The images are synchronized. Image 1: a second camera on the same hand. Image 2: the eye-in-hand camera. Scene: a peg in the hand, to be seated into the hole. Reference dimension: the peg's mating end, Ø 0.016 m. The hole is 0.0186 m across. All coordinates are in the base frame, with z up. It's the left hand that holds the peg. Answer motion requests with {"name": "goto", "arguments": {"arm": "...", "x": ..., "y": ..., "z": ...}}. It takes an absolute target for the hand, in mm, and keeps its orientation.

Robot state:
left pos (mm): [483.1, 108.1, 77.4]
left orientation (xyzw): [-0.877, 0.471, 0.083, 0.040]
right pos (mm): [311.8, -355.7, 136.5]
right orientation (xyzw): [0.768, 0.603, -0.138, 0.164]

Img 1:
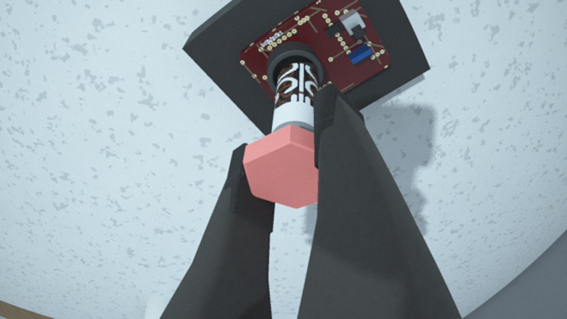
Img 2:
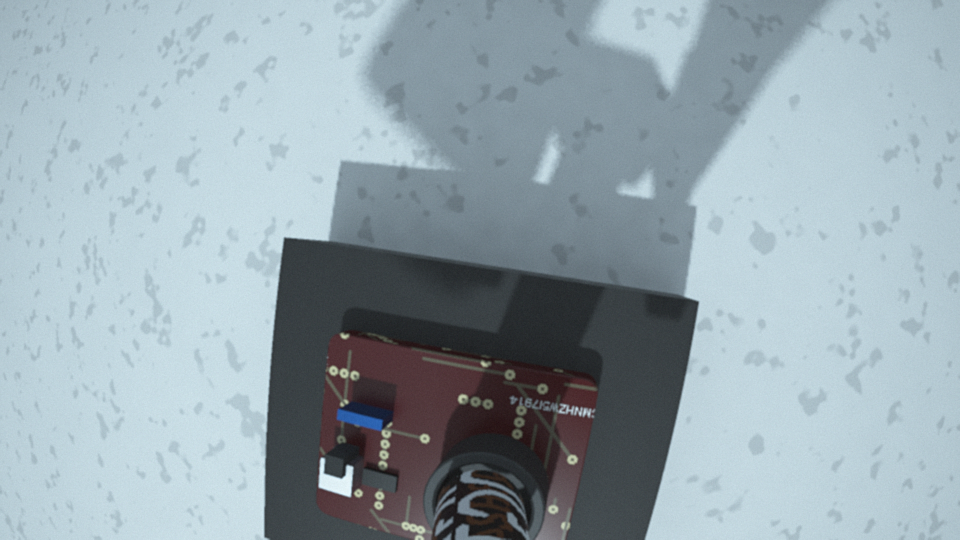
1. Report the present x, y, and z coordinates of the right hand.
[311.8, -355.7, 136.5]
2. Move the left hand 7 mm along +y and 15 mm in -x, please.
{"name": "goto", "arguments": {"arm": "left", "x": 468.1, "y": 115.1, "z": 77.4}}
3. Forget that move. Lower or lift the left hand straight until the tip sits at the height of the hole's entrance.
{"name": "goto", "arguments": {"arm": "left", "x": 483.1, "y": 108.1, "z": 75.8}}
